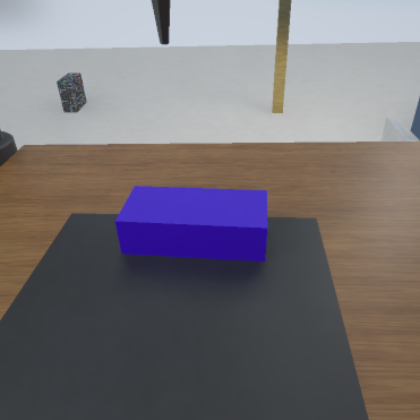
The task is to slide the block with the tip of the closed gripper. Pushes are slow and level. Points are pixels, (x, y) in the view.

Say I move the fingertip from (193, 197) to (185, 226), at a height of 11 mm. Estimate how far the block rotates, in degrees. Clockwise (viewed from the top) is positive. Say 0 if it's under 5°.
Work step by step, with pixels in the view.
In the view, it goes mostly down.
The center of mass is at (196, 221). Projected to the push's height, it's at (196, 227).
The push's line passes left of the center of mass.
Pushing down, left of the center of mass, turns it counterclockwise.
Answer: -21
